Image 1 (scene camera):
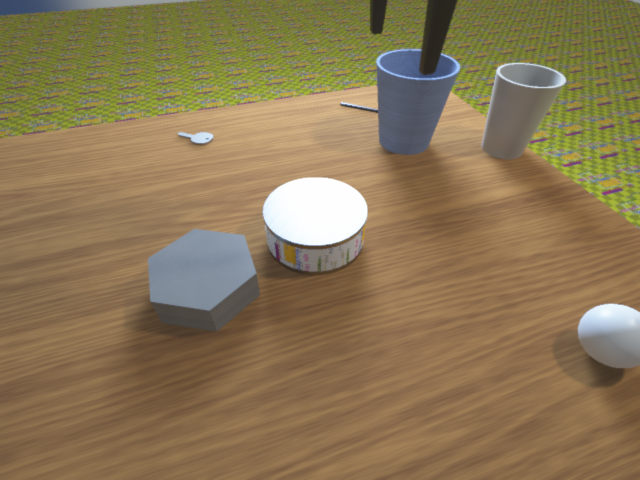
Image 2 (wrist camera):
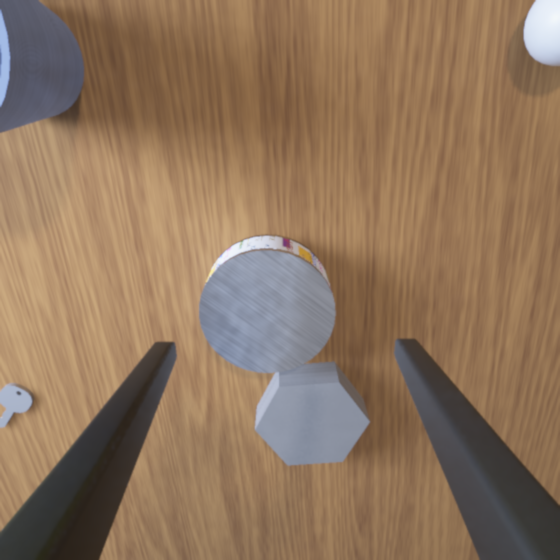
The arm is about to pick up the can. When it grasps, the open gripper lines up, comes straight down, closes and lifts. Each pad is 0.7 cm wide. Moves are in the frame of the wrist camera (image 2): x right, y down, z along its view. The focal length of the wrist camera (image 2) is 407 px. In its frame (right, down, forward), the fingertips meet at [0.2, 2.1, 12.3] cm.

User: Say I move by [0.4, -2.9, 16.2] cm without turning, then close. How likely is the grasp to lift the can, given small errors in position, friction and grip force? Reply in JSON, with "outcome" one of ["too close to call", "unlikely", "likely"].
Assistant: {"outcome": "unlikely"}

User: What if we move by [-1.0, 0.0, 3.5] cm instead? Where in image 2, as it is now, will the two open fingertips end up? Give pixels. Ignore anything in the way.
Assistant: [172, 334] and [341, 332]

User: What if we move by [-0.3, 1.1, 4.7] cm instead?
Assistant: [197, 357] and [355, 355]

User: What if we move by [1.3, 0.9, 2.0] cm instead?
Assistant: [227, 364] and [416, 362]

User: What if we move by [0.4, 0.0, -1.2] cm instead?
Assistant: [177, 357] and [420, 354]
